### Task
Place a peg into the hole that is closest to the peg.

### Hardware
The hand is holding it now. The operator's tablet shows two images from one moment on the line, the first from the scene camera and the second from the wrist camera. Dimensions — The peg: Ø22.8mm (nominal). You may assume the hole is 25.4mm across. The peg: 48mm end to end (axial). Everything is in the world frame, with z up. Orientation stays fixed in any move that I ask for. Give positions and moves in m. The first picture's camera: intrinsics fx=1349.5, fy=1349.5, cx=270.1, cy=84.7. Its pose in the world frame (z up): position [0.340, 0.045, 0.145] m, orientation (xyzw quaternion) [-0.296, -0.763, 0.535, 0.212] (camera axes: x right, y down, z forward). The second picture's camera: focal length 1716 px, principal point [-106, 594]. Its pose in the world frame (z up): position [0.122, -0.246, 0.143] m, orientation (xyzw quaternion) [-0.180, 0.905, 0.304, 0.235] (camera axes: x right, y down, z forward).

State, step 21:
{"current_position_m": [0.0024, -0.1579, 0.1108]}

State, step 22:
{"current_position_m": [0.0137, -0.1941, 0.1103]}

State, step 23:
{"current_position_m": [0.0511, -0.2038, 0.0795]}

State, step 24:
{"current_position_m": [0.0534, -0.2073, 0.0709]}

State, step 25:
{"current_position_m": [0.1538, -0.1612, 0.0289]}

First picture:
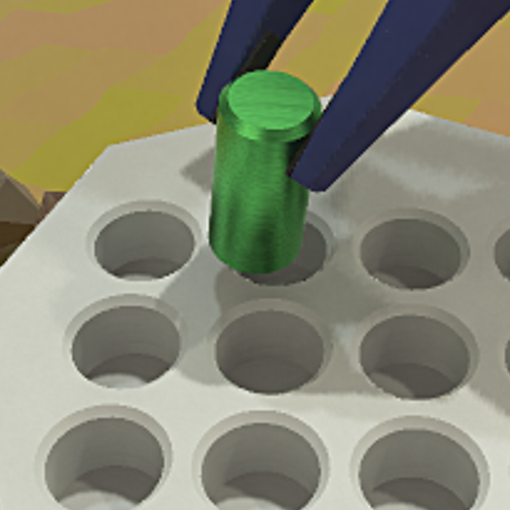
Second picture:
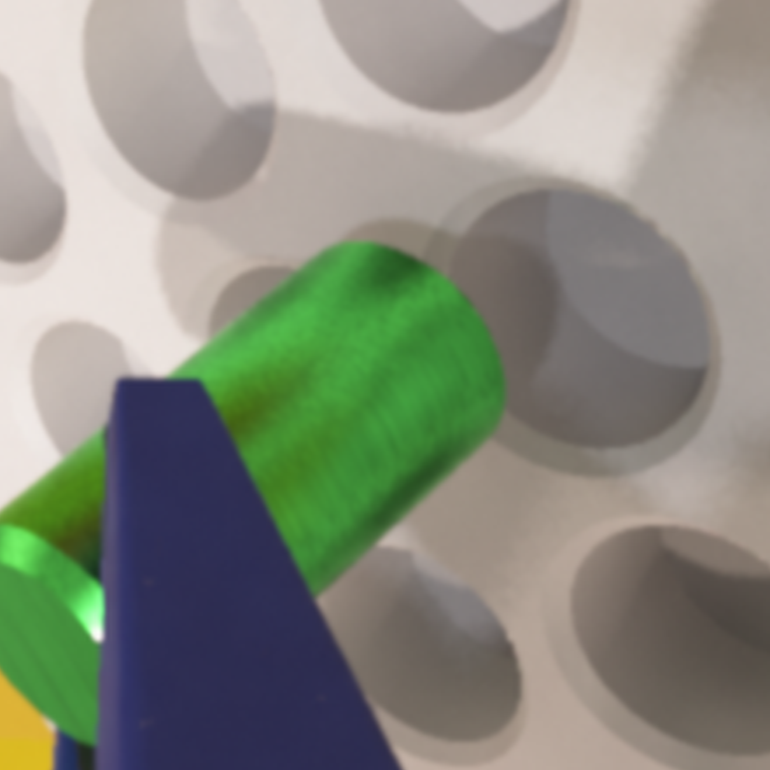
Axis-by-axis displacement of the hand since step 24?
[0.1004, 0.0461, -0.0420]
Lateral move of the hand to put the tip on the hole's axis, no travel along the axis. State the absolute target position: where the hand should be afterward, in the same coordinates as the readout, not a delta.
[0.1446, -0.1635, 0.0315]
